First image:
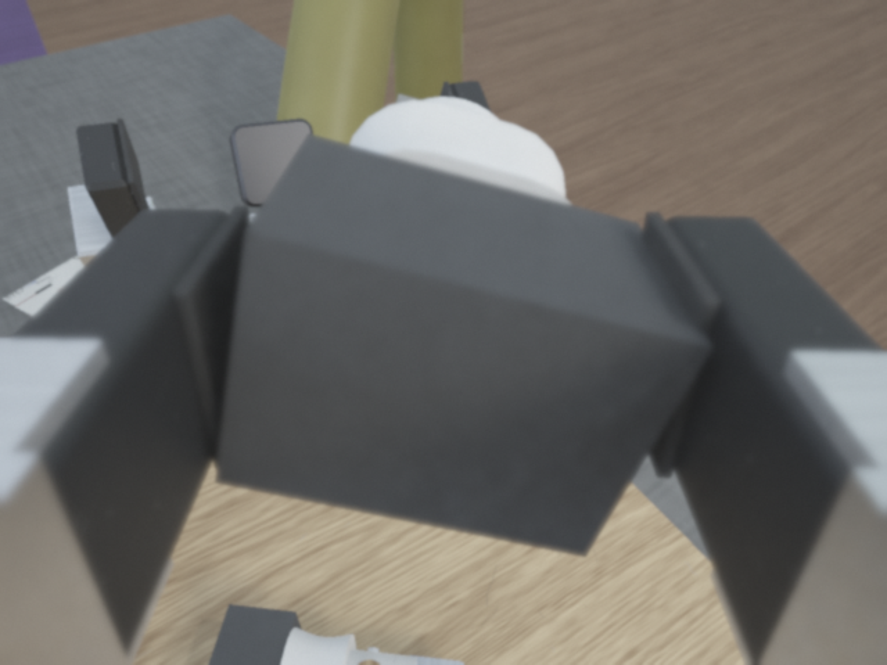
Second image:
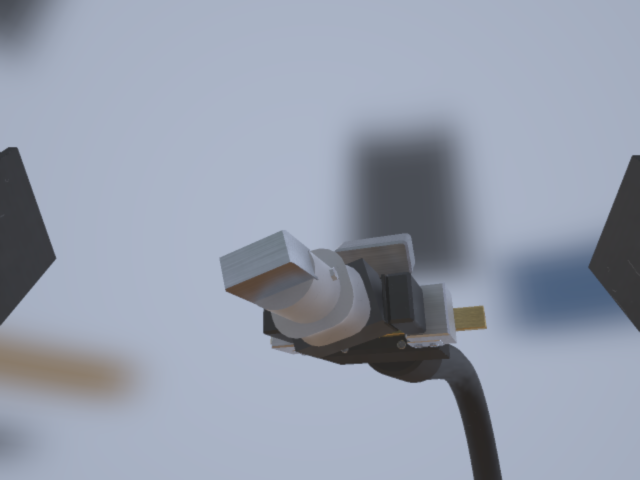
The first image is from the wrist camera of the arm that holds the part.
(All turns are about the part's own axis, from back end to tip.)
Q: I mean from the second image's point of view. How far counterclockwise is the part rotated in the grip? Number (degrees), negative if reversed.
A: 15
